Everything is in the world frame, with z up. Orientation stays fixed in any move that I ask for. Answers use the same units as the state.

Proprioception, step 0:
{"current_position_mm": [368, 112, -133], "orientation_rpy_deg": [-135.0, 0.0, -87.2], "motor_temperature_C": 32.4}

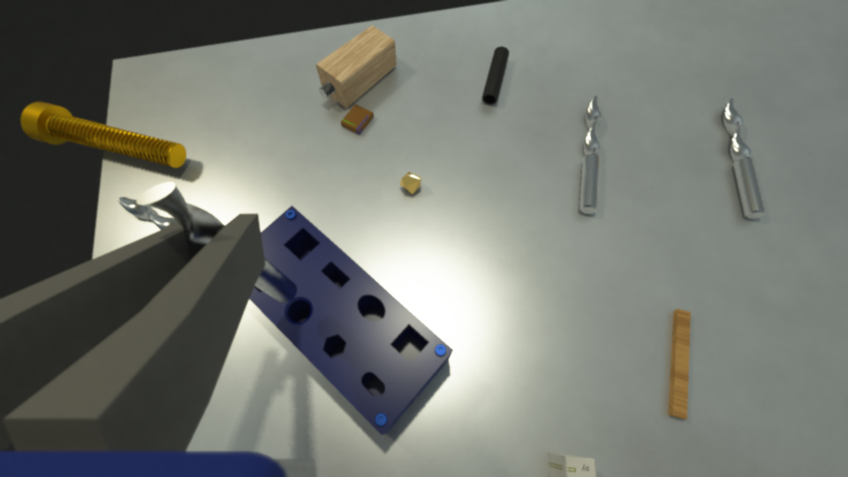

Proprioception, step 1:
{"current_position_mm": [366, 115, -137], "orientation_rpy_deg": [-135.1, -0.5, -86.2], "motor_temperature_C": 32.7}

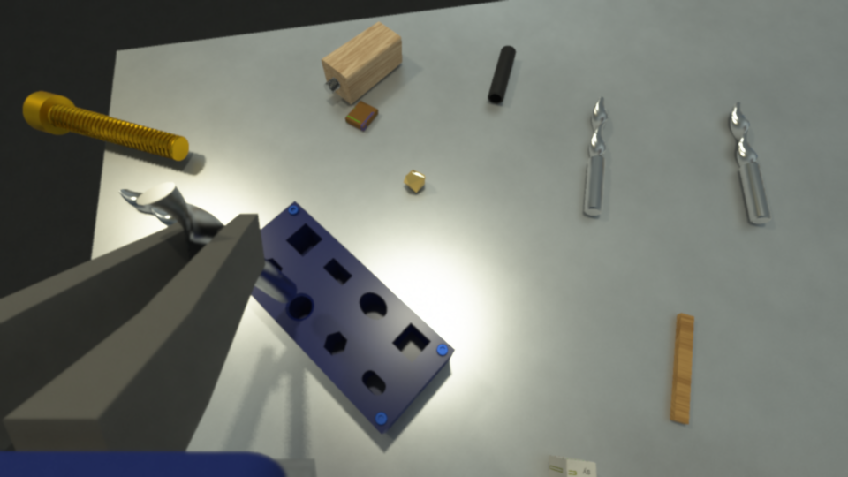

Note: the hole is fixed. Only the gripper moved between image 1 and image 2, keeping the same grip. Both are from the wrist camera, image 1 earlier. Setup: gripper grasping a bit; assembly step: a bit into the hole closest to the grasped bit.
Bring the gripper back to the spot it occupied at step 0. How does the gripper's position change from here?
[2, -3, 4]
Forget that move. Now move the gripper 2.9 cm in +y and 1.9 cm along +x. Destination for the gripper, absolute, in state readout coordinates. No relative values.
[385, 144, -137]
